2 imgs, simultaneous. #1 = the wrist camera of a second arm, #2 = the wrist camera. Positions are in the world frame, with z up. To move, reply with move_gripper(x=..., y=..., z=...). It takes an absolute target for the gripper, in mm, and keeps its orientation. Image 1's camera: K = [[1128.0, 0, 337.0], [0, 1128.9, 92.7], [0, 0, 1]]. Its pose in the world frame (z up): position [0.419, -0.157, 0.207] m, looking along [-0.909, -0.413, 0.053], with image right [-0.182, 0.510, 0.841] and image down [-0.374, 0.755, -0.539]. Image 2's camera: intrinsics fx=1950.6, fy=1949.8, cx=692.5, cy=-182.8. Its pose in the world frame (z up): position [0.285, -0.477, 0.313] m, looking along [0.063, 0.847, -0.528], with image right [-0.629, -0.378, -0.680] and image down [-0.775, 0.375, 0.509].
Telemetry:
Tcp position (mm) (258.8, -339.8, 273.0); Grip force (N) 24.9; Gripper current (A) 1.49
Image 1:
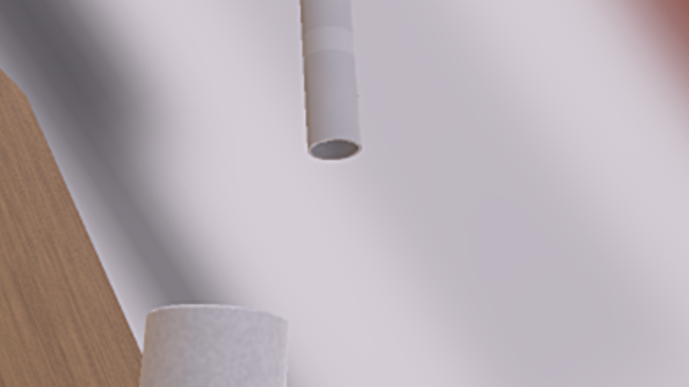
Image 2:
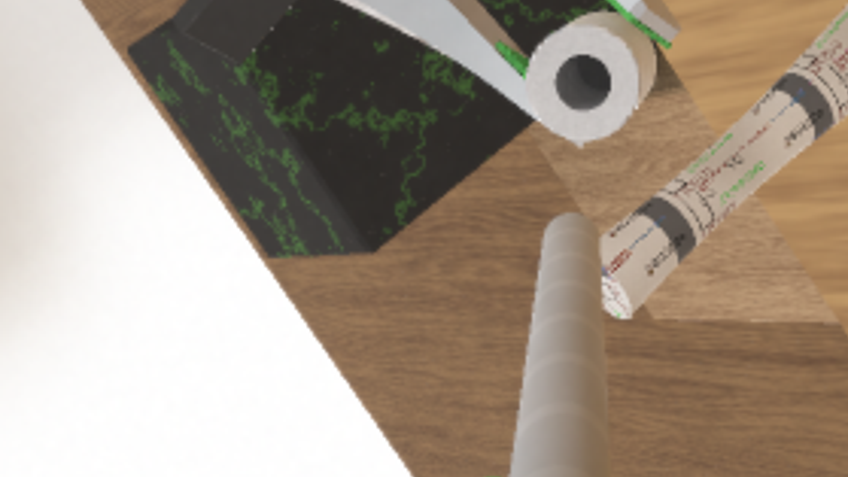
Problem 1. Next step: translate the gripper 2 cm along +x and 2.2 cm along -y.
move_gripper(x=278.8, y=-361.8, z=273.0)
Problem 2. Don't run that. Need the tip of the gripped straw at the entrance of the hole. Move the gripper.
move_gripper(x=274.7, y=-322.8, z=248.8)
